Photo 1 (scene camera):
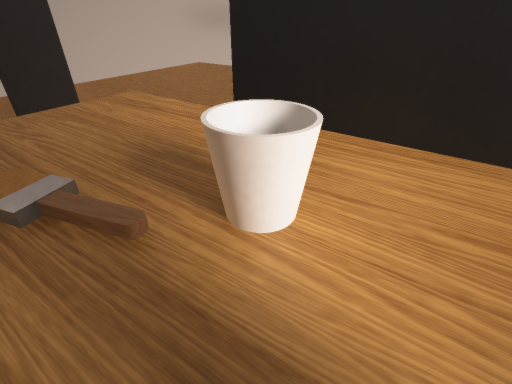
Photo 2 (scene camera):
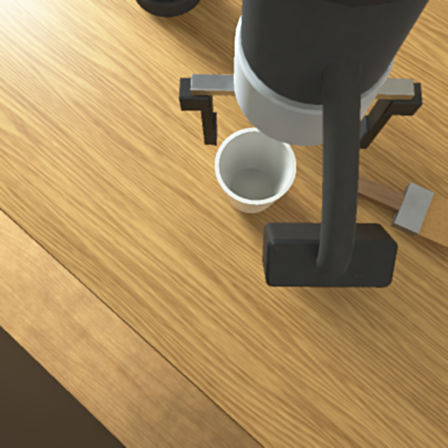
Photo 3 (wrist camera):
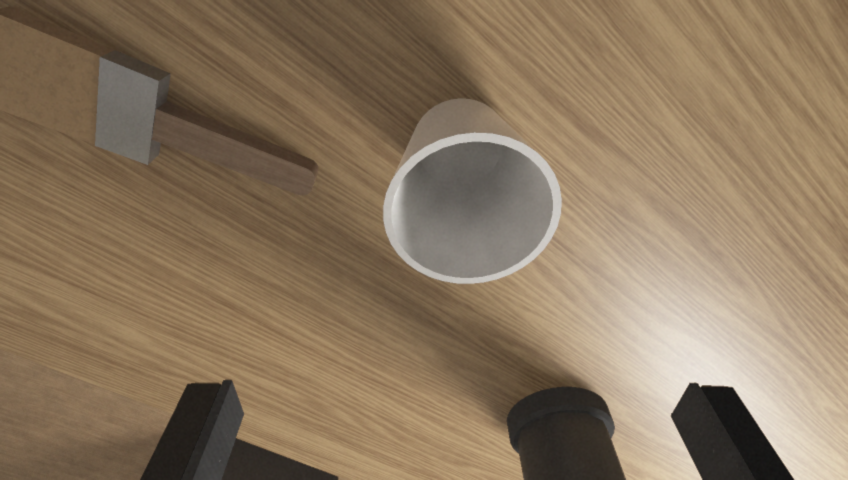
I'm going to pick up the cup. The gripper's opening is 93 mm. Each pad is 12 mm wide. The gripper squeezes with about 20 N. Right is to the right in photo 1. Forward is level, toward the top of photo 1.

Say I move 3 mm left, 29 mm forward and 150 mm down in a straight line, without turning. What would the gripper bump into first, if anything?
Nothing
